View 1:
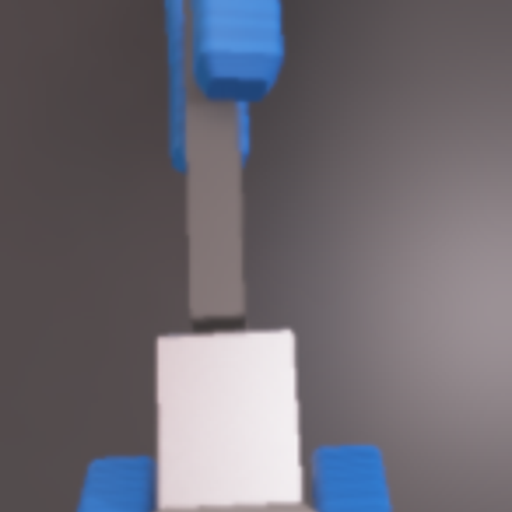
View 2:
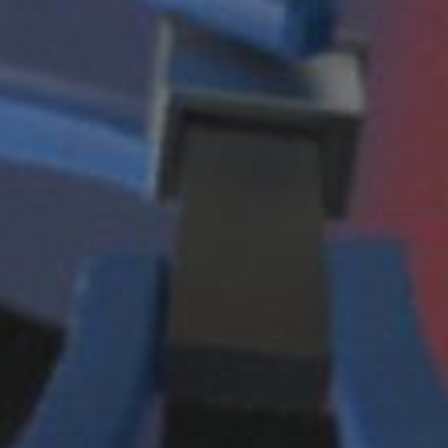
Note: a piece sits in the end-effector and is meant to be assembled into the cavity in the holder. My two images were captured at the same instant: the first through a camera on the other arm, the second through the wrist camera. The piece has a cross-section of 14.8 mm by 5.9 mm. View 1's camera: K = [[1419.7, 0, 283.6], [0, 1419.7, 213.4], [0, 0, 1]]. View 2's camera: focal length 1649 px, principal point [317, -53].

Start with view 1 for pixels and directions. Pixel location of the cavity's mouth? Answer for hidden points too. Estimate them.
[230, 363]

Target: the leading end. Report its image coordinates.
[221, 339]

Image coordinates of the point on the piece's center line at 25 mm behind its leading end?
[214, 143]

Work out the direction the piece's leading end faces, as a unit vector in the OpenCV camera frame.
[0.05, 0.92, -0.40]

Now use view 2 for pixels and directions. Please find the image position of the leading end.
[249, 157]

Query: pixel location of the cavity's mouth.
[255, 156]

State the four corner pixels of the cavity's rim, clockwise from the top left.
[180, 107], [341, 127], [329, 204], [169, 185]

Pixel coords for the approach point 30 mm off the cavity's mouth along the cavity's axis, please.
[253, 280]

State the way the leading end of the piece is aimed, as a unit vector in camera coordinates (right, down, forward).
[-0.03, -0.28, 0.96]

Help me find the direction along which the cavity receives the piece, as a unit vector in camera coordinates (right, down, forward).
[-0.03, -0.28, 0.96]

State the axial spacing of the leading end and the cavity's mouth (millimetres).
2.6 mm

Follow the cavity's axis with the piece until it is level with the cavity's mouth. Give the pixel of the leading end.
[249, 148]

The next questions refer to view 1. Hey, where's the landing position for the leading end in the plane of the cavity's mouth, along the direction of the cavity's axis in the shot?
[222, 362]

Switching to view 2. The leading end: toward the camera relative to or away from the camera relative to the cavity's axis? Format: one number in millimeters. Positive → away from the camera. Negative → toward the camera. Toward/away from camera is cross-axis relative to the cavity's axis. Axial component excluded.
-1.0

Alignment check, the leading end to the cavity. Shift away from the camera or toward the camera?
Away

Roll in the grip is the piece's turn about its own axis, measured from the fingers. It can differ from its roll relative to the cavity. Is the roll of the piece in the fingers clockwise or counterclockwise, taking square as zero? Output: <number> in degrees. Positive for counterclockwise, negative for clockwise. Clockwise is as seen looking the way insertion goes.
-12

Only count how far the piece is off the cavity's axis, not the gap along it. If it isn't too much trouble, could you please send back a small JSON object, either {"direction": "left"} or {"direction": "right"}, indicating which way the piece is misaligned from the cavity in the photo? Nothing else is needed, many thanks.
{"direction": "left"}
